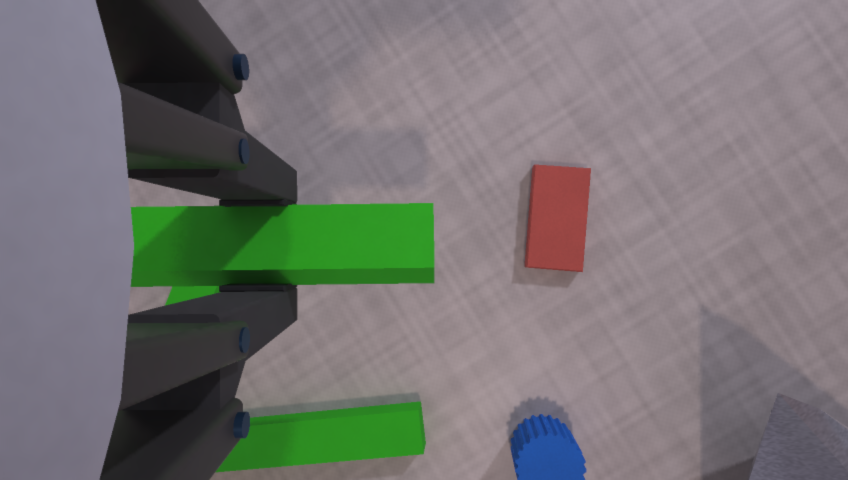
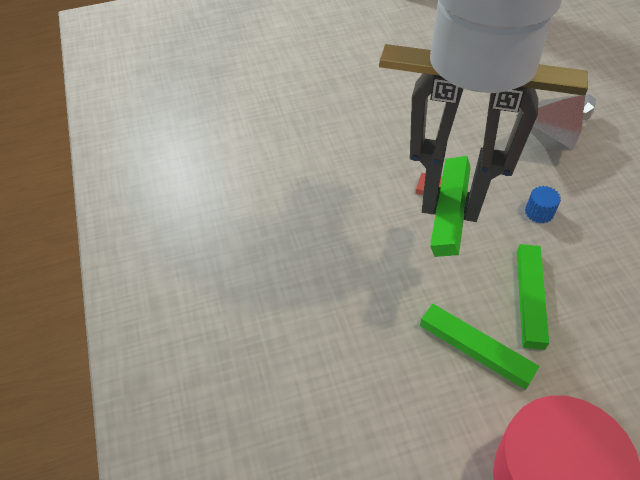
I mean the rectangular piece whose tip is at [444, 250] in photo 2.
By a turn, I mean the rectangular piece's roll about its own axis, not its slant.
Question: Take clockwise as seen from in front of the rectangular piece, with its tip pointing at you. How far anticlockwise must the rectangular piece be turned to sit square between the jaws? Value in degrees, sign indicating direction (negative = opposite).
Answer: -23

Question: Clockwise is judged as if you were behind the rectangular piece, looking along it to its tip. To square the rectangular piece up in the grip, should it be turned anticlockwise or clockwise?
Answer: Anticlockwise

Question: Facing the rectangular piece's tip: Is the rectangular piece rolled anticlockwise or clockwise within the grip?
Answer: Anticlockwise

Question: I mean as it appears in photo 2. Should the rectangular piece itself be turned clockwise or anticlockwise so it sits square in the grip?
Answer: Clockwise
